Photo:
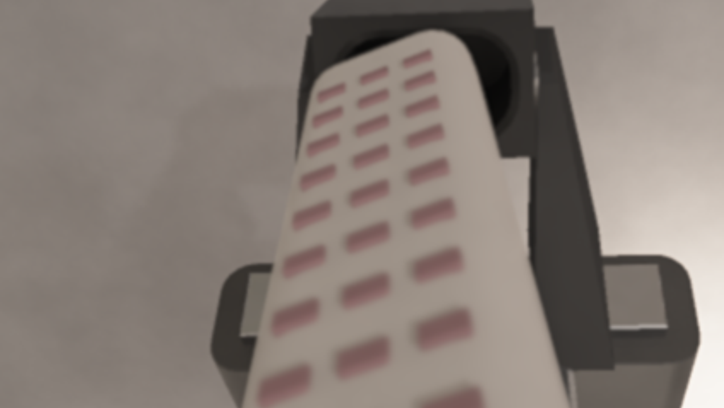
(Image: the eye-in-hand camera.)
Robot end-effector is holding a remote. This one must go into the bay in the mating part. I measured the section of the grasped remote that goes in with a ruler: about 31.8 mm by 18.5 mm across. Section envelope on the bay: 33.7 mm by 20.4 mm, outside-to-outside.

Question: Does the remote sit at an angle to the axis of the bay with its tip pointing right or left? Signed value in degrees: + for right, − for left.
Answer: -5.5

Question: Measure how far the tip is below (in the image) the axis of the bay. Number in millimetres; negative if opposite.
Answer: 0

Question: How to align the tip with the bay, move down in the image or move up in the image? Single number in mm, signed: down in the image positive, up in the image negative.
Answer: 0

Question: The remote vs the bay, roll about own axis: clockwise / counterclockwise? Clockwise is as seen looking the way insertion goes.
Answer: Counterclockwise

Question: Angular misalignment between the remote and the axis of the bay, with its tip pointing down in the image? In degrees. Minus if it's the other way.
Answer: -4.7

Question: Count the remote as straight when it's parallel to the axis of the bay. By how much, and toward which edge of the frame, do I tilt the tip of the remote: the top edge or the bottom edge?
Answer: 4.7° toward the bottom edge

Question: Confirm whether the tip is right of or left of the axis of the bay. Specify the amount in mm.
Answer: Left, 6 mm
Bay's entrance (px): [425, 89]
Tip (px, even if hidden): [395, 92]
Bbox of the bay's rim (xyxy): [339, 35, 511, 140]
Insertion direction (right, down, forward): [0.04, -0.36, 0.93]
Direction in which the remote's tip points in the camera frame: [-0.06, -0.44, 0.90]

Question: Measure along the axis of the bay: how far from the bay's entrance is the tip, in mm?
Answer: Unclear when looking along the axis: probably 0 to 13 mm. A look from the side would settle it.
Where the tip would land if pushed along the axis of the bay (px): [396, 87]
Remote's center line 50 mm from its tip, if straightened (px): [363, 179]
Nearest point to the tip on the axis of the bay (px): [424, 94]
